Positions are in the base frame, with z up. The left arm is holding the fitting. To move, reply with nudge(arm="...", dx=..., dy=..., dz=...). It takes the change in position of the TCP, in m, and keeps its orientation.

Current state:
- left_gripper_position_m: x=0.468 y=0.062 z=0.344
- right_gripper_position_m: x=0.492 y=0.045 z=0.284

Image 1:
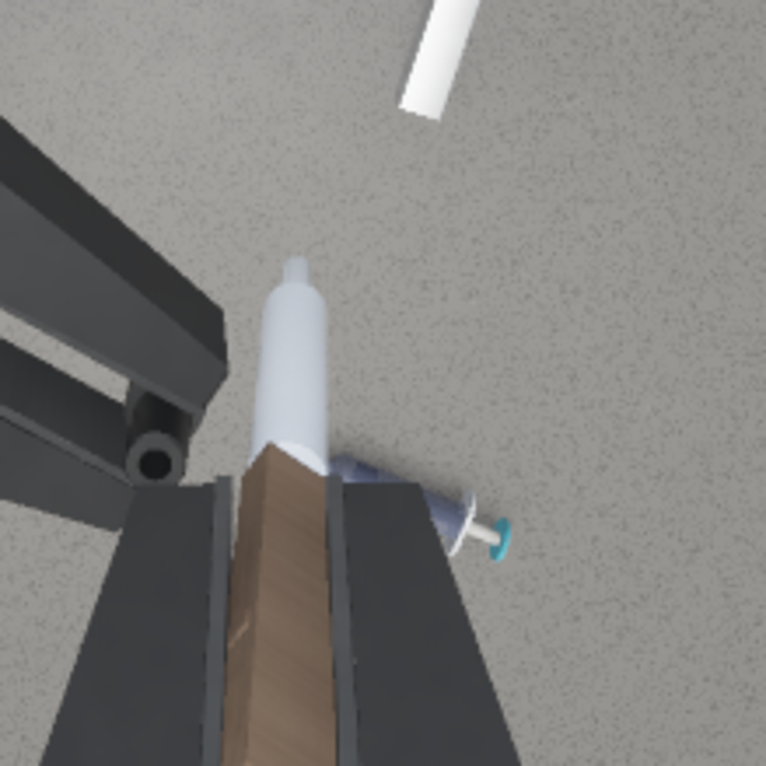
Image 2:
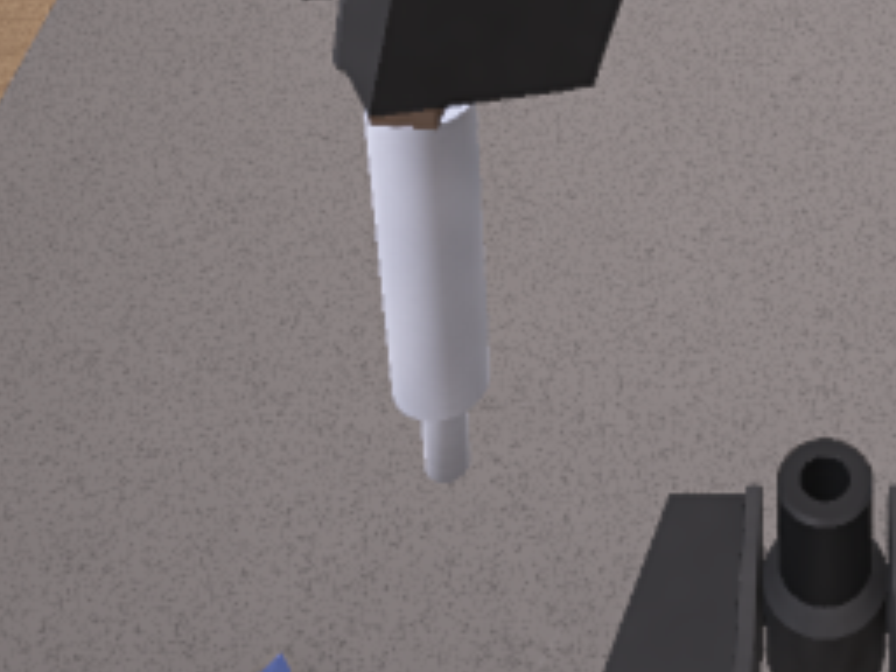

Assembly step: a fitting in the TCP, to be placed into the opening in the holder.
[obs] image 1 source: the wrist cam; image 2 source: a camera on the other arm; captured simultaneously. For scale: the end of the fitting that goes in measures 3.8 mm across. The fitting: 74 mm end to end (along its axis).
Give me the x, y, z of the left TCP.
x=0.468 y=0.062 z=0.344
